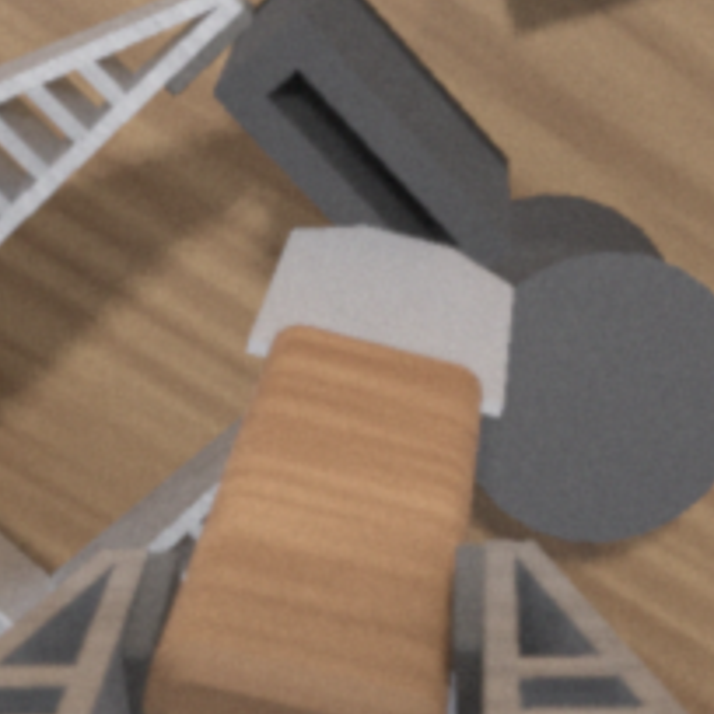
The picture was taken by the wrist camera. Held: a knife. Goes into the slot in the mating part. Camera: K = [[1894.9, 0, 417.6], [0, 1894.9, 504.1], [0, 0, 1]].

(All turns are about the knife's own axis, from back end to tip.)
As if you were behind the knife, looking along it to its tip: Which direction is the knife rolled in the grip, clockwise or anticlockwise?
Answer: clockwise
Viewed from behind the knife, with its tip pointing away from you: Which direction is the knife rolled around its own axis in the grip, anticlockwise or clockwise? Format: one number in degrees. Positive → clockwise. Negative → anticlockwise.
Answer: +16
